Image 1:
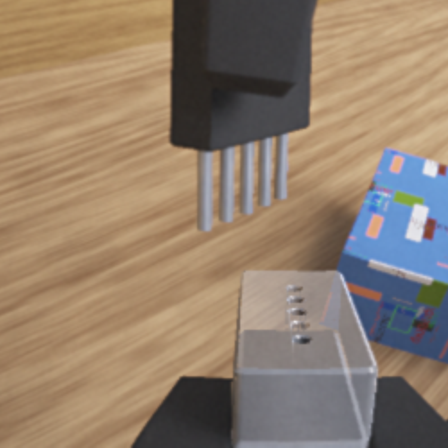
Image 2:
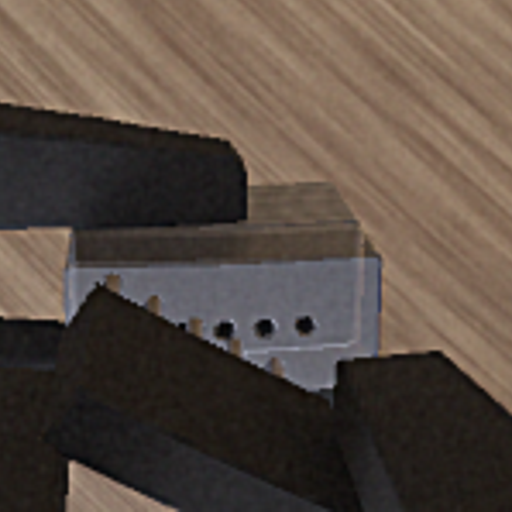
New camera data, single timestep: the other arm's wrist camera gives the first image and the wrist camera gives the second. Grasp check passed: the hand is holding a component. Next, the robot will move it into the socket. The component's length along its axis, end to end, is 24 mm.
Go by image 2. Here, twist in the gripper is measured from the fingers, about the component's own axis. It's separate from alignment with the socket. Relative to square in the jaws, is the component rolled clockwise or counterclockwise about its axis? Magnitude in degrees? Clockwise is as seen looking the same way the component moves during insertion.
31° clockwise
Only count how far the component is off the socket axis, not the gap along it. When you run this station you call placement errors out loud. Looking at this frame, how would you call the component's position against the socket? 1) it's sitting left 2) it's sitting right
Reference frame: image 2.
1
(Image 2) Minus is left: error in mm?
-2.3 mm
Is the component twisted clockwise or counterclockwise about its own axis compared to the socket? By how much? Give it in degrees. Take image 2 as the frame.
31° clockwise
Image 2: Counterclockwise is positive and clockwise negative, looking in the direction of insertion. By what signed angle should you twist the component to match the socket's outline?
+31°
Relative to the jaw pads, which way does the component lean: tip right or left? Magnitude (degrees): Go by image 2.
2° right
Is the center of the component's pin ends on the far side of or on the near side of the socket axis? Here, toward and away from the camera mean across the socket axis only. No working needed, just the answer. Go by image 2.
Near side
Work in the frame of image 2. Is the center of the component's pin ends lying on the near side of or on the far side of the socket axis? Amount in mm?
6.4 mm to the near side
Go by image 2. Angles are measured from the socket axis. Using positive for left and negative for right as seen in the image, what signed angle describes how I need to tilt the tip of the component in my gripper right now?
2°
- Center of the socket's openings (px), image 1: [297, 311]
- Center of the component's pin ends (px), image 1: [245, 212]
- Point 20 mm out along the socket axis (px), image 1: [305, 136]
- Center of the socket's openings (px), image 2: [224, 330]
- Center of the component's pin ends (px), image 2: [194, 325]
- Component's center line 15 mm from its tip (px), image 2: [200, 414]
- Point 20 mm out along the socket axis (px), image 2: [247, 437]
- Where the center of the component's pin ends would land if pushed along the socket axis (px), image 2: [186, 269]
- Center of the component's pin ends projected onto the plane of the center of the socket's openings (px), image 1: [242, 322]
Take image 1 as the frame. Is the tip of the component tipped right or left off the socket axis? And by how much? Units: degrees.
0°
